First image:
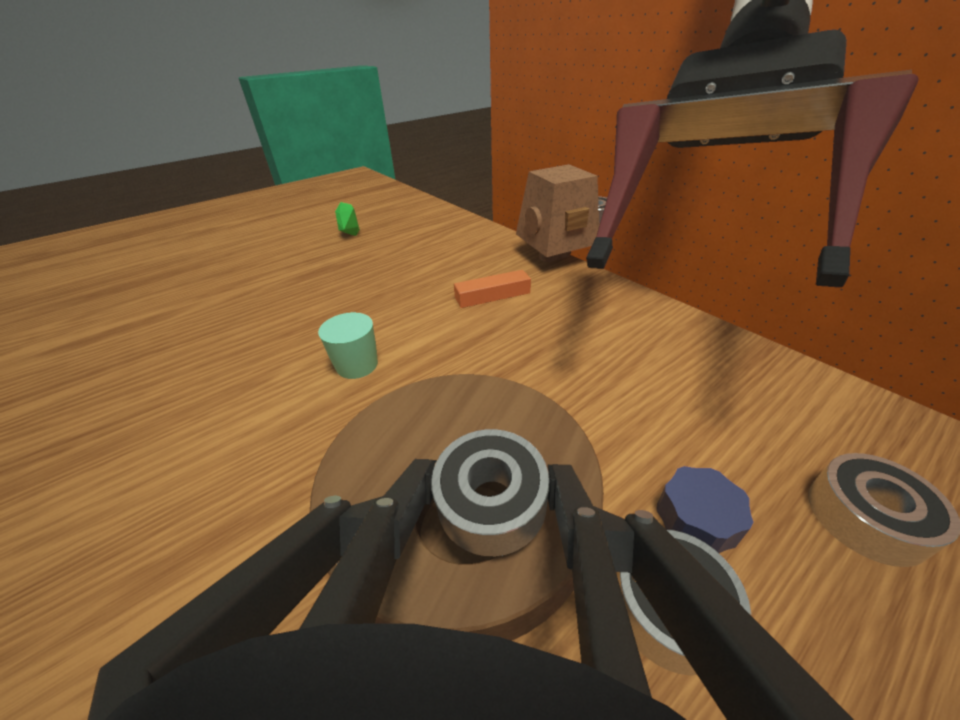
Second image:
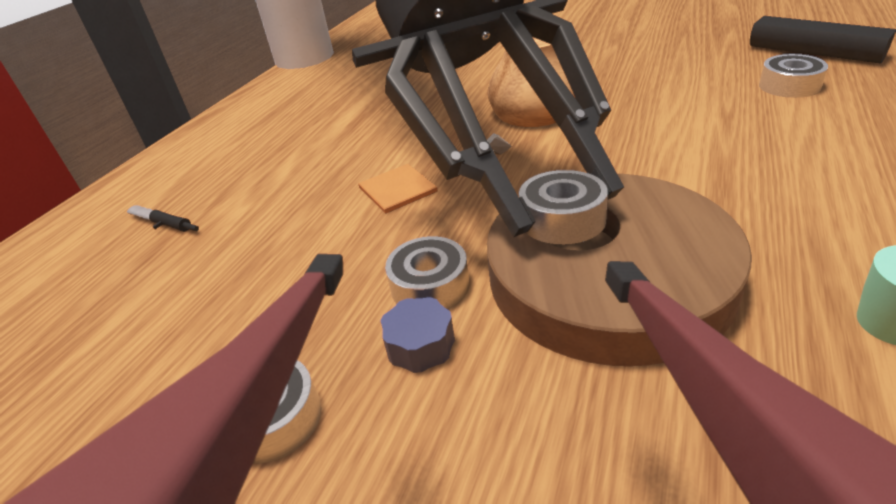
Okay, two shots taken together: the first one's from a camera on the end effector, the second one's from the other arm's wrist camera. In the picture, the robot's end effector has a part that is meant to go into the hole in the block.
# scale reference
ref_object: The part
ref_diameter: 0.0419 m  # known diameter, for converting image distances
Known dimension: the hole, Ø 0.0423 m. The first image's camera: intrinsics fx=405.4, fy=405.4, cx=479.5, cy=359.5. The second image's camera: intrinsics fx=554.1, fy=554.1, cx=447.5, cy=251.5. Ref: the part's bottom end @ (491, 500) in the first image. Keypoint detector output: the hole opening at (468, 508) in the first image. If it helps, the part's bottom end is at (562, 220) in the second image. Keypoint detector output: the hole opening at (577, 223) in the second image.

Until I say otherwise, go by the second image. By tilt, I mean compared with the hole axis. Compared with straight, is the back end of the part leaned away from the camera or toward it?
Away from the camera

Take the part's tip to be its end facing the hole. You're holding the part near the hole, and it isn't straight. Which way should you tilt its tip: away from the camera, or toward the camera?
away

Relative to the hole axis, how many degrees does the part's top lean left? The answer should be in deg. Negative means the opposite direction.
1

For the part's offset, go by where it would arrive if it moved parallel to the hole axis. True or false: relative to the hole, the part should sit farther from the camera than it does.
True

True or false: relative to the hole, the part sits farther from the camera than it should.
False
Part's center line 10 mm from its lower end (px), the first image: (490, 486)
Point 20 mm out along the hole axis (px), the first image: (465, 479)
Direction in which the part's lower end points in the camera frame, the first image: [0.06, 0.73, 0.68]
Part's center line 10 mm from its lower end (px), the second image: (562, 202)
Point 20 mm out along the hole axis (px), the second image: (578, 190)
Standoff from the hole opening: 6.3 mm
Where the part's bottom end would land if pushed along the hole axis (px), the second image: (562, 230)
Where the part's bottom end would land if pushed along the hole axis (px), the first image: (492, 508)
